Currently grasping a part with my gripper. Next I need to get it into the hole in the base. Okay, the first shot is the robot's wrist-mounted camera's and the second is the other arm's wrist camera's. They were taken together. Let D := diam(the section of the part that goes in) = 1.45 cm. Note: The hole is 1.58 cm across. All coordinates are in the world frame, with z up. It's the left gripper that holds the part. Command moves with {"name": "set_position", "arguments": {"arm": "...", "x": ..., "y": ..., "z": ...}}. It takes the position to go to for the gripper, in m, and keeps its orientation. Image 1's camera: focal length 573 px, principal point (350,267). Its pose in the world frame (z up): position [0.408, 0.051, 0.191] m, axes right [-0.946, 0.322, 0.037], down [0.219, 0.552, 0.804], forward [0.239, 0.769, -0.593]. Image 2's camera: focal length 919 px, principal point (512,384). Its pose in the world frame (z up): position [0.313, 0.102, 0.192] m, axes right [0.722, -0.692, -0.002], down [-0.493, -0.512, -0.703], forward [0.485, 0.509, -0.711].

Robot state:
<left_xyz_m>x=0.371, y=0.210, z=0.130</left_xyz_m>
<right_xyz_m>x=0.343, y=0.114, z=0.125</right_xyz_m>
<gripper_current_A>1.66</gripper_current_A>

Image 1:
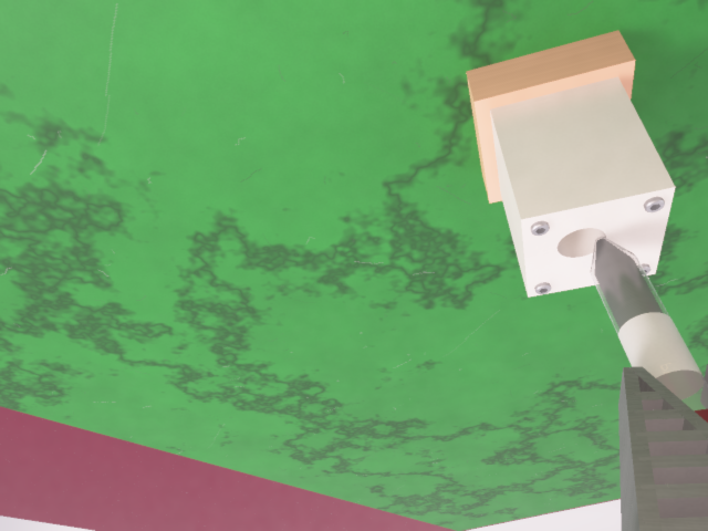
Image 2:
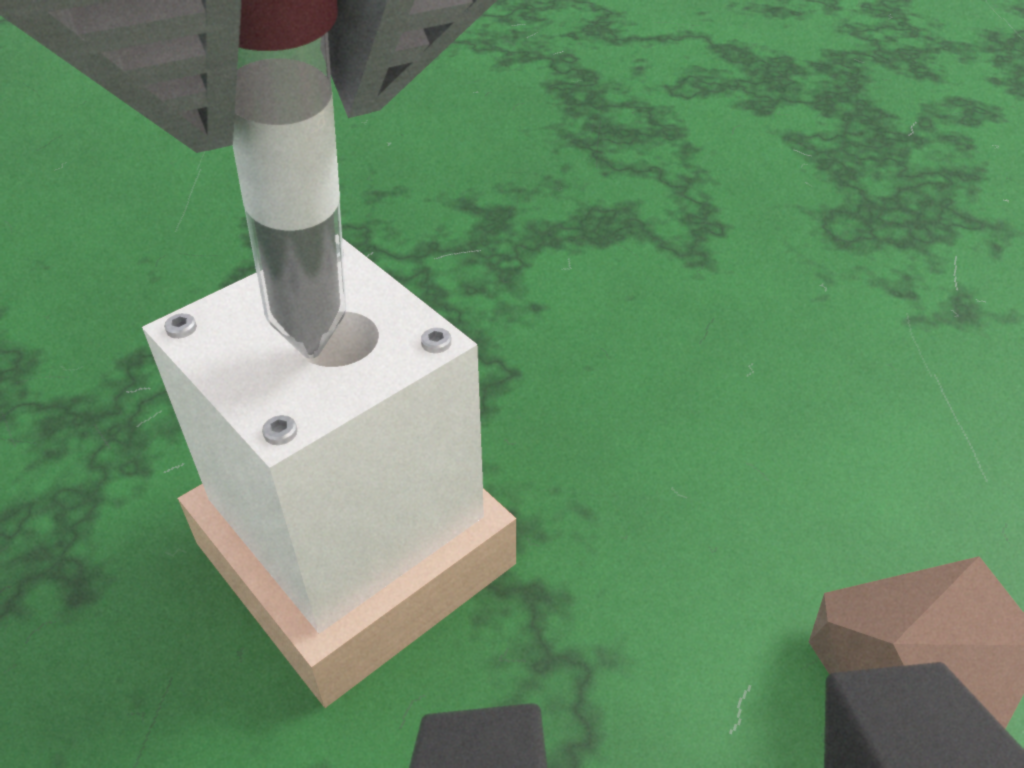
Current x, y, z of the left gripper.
x=0.371, y=0.210, z=0.130

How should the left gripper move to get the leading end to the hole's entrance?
{"name": "set_position", "arguments": {"arm": "left", "x": 0.377, "y": 0.210, "z": 0.130}}

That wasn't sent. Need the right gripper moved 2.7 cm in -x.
{"name": "set_position", "arguments": {"arm": "right", "x": 0.316, "y": 0.114, "z": 0.125}}
